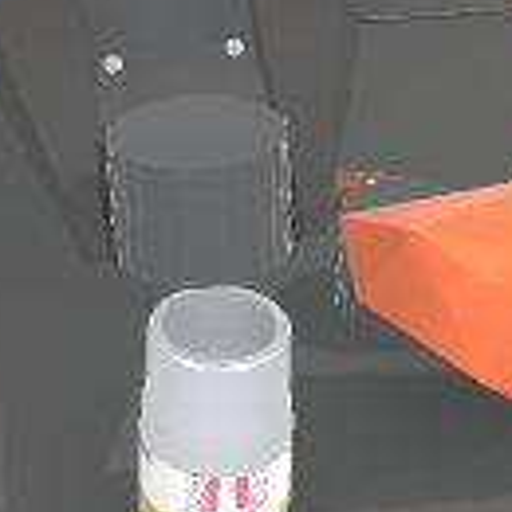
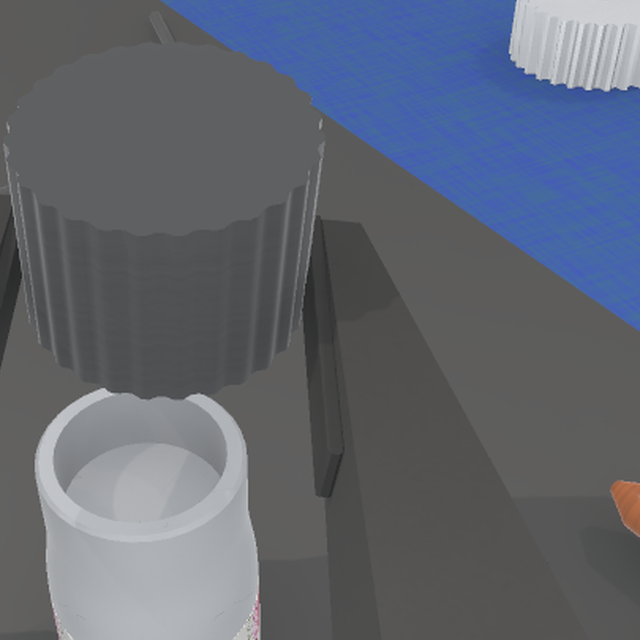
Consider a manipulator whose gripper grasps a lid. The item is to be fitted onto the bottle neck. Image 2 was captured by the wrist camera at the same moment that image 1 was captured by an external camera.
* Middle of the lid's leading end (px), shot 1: (202, 246)
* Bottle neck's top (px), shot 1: (219, 324)
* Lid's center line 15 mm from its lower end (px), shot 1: (199, 188)
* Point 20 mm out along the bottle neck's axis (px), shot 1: (221, 256)
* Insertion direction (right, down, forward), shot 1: [0.02, 0.87, 0.50]
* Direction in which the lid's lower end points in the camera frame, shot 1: [0.08, 0.92, 0.39]
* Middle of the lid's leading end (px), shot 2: (163, 291)
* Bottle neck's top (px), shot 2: (139, 452)
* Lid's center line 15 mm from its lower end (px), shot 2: (162, 214)
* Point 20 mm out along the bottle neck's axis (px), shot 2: (128, 359)
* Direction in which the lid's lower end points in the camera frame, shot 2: [0.07, 0.72, 0.69]
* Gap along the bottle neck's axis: 27.4 mm
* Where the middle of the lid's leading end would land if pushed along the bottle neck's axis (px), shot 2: (173, 422)
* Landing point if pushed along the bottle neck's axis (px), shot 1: (200, 342)

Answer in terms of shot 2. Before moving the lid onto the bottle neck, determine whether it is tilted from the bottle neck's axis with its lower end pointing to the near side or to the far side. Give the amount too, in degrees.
Far side, 7.4°

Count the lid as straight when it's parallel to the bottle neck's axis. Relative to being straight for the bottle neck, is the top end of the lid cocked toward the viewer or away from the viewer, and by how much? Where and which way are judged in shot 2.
Toward the viewer, 7.4°

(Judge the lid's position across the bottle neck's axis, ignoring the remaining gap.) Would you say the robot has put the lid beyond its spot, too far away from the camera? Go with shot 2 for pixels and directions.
Yes

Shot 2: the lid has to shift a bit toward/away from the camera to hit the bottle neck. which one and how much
toward, 5.9 mm

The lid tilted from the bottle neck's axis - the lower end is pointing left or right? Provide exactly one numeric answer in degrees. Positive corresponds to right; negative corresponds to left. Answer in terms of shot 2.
-2.6

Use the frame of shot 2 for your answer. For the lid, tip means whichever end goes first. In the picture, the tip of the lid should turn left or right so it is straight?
right

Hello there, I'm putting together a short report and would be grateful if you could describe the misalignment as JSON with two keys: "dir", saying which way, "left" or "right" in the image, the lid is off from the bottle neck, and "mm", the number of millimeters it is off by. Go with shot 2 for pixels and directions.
{"dir": "right", "mm": 6.0}

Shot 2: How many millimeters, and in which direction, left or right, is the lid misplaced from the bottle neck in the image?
6.0 mm, right
